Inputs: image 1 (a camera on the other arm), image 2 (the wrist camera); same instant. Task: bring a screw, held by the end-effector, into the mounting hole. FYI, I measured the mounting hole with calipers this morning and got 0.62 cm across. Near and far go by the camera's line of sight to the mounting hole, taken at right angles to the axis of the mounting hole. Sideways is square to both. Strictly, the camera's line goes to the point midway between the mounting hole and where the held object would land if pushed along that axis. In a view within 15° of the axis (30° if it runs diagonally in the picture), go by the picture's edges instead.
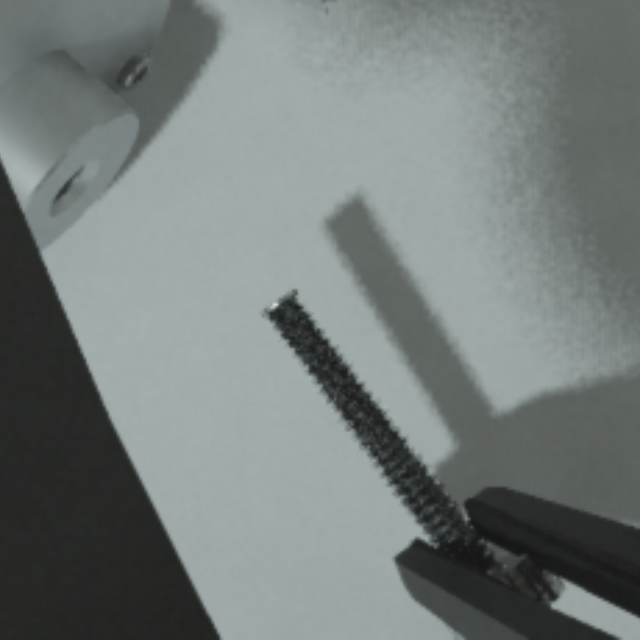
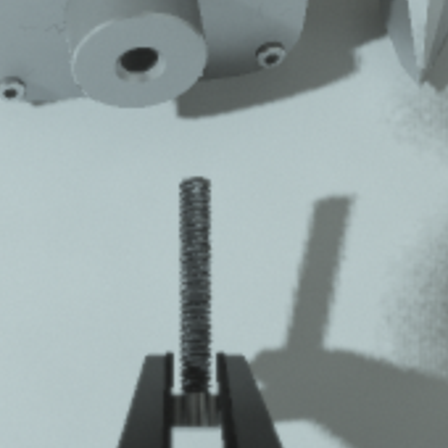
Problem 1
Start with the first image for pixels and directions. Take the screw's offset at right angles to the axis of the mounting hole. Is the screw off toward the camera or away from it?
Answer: away

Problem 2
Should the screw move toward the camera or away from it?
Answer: toward

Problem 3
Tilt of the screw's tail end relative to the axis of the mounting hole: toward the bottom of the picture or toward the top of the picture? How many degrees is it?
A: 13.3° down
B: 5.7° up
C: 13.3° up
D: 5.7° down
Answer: A

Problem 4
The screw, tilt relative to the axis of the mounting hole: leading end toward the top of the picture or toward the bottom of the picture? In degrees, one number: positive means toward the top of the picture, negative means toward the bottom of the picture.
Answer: 13.3

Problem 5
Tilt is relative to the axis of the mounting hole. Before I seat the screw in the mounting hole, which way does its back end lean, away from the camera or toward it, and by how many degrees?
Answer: Away from the camera, by 7.8 degrees.

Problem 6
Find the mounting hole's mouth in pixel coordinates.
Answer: (74, 188)

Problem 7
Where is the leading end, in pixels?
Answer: (277, 300)

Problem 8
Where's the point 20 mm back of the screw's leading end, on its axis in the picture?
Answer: (401, 467)

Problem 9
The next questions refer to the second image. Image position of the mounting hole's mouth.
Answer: (140, 65)

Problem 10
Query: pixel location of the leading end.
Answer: (195, 181)

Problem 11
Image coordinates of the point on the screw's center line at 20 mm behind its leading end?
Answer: (195, 312)

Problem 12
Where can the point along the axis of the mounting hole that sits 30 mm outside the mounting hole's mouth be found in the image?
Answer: (166, 226)

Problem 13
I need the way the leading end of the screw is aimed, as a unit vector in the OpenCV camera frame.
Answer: [0.00, -0.99, 0.14]

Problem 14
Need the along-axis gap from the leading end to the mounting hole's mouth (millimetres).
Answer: 24

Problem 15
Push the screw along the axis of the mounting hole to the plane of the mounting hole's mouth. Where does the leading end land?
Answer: (172, 55)

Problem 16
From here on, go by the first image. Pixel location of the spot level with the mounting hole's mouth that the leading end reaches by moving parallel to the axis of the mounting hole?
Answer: (107, 154)

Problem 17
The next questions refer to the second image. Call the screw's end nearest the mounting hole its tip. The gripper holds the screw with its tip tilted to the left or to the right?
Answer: The tip is tilted to the right.

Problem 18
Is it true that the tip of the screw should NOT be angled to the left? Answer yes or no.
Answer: no

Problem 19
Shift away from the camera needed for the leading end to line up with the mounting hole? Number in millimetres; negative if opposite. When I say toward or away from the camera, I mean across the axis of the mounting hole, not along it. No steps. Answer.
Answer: 1

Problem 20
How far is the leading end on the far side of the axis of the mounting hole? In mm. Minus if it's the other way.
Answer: -1

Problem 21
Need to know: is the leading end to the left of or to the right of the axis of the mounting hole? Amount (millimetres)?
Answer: 5 mm right

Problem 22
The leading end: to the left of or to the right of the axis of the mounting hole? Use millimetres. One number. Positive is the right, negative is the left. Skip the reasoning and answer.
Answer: 5
